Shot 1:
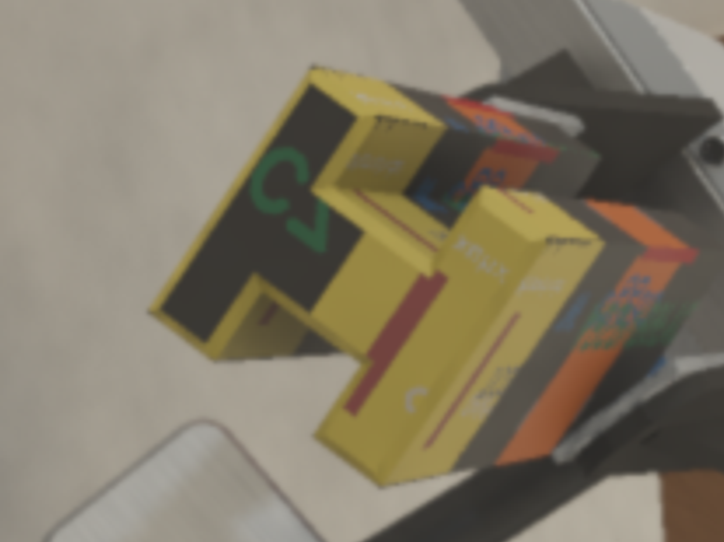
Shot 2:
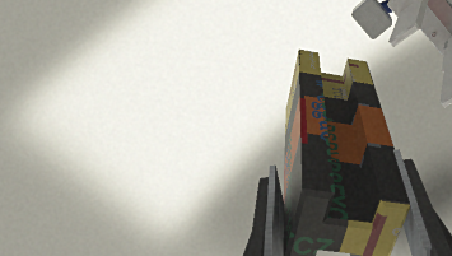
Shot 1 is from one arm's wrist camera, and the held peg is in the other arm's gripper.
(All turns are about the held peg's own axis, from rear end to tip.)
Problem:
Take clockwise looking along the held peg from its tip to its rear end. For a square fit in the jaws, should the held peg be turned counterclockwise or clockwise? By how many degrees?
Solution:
Clockwise, 19°

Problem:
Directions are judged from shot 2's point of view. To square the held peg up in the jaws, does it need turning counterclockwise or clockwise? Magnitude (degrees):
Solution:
Counterclockwise, 19°

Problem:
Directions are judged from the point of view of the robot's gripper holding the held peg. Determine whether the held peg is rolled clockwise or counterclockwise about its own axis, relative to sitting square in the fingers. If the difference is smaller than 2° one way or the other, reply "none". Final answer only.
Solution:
Clockwise

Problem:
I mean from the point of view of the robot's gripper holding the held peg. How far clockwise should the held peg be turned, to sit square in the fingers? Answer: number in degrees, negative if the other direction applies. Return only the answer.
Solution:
-19
